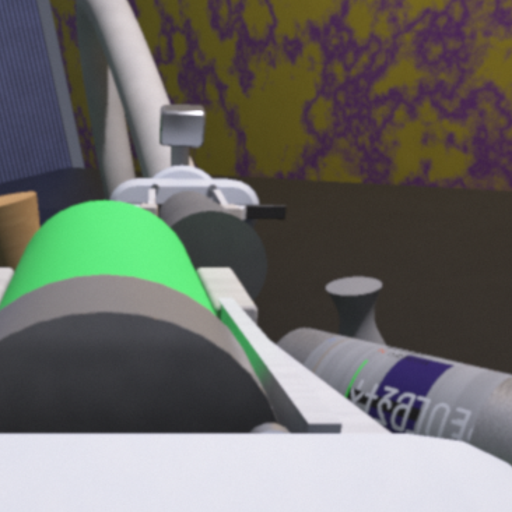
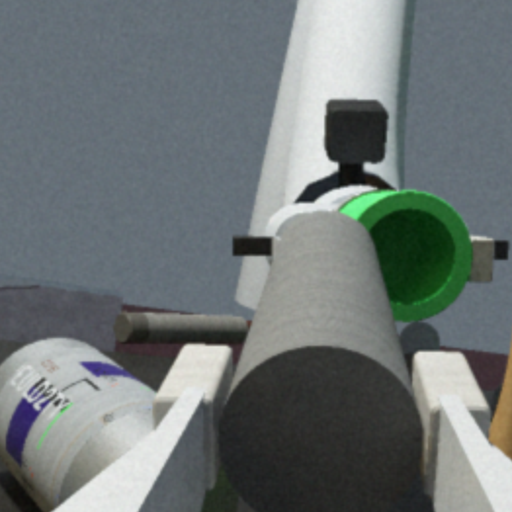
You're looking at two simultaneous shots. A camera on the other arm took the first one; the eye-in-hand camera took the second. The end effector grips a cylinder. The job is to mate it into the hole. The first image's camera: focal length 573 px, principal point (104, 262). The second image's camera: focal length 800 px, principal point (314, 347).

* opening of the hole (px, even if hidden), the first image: (104, 285)
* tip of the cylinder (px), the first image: (209, 266)
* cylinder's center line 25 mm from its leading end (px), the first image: (203, 253)
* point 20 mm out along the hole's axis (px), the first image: (104, 261)
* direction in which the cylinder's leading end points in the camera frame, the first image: [-0.10, 0.16, -0.98]
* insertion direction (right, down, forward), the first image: [0.00, 0.30, -0.95]
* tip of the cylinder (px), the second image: (325, 260)
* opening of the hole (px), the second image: (408, 257)
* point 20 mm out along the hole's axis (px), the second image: (421, 261)
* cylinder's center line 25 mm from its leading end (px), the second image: (325, 279)
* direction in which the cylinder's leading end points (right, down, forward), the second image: [0.02, -0.31, 0.95]
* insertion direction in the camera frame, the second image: [-0.08, -0.17, 0.98]
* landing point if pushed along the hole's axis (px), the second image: (321, 256)
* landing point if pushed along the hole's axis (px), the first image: (221, 286)
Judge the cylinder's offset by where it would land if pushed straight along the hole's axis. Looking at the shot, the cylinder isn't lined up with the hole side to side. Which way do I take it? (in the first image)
Left
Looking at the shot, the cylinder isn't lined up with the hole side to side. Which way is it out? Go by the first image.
Right
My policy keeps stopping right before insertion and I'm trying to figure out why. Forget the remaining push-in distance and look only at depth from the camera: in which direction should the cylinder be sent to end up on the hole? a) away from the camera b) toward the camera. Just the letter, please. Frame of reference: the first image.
b
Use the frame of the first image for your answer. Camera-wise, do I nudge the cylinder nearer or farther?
nearer
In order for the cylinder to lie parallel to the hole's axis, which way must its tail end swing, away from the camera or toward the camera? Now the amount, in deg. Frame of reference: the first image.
9 degrees toward
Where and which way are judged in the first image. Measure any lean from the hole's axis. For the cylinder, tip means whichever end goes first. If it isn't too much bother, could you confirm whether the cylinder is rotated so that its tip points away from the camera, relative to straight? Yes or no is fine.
No
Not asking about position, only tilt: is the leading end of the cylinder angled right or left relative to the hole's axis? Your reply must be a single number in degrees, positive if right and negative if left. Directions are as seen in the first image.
-3
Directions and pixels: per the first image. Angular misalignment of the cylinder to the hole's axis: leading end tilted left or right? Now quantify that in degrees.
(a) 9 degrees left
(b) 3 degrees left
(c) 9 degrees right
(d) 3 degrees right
b
